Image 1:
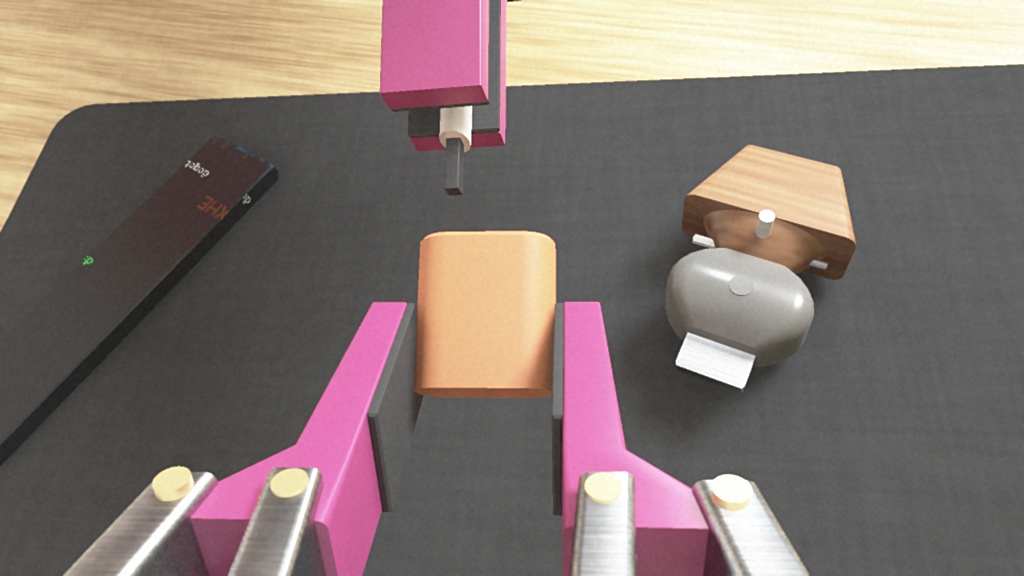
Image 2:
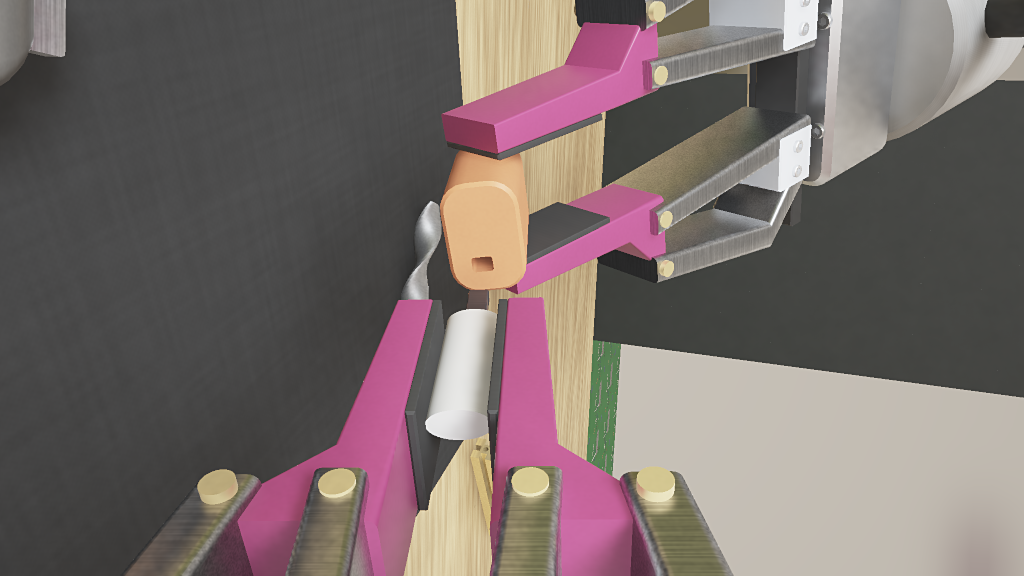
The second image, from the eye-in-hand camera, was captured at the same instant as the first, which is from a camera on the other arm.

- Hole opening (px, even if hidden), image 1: (459, 245)
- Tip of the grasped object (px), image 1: (453, 191)
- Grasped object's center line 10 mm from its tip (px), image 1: (455, 144)
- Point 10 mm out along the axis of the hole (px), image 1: (461, 197)
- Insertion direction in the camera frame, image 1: [-0.02, 0.97, -0.24]
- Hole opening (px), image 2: (482, 264)
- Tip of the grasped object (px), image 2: (479, 295)
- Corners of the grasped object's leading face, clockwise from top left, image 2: (468, 289), (488, 289), (489, 301), (469, 302)
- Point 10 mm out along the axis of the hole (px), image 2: (479, 286)
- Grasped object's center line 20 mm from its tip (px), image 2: (470, 349)
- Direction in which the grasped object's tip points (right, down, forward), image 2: [0.04, -0.47, 0.88]
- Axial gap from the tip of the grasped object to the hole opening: 11.2 mm
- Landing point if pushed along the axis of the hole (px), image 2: (483, 270)
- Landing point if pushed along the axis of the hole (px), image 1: (451, 246)

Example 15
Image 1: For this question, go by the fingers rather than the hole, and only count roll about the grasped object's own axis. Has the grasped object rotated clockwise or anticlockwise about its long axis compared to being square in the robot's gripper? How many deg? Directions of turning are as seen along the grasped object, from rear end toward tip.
0°

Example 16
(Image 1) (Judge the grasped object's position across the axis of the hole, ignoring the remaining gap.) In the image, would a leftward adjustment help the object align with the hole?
No

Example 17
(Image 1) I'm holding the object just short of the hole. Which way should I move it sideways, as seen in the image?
Right.
